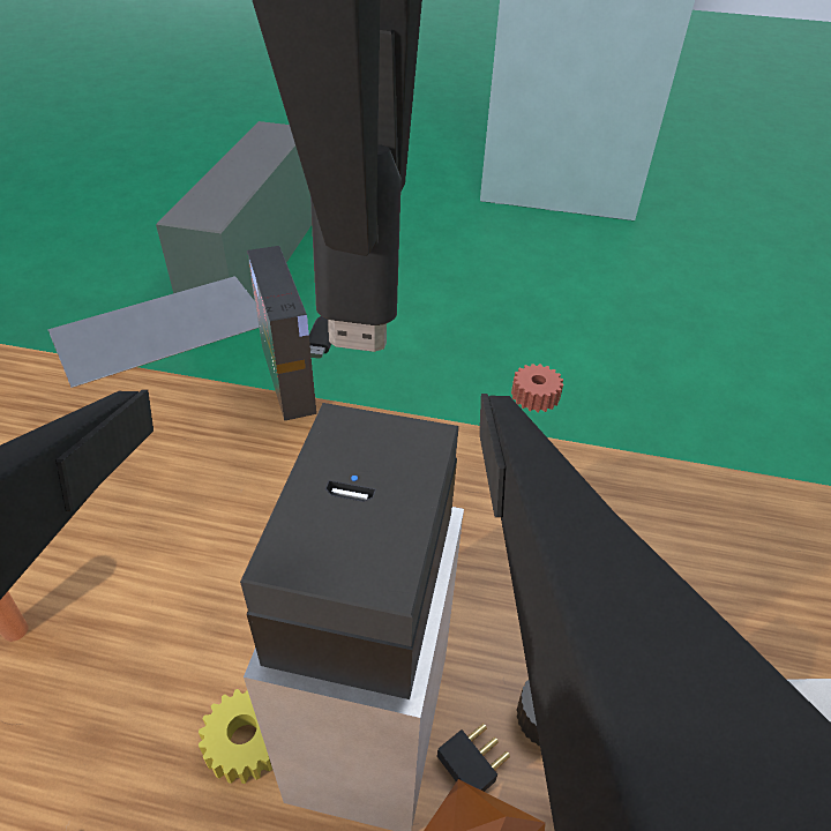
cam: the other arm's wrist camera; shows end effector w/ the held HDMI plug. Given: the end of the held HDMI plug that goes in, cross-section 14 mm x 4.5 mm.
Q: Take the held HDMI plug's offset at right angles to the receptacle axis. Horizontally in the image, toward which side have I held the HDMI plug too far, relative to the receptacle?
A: The right.

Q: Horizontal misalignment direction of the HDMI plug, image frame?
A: right

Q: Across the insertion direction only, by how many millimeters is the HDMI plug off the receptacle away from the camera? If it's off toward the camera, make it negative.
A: -1.4 mm

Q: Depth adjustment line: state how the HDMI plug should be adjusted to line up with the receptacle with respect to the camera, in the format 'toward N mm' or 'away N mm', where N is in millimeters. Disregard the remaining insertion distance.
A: away 1.4 mm

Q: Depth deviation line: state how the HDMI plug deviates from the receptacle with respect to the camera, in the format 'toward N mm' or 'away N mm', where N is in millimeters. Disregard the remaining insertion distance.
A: toward 1.4 mm

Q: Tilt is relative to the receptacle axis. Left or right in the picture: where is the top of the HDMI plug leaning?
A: Right

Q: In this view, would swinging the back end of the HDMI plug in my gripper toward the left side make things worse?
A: No

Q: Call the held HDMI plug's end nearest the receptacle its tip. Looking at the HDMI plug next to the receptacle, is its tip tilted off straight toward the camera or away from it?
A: Its tip is tilted off toward the camera.
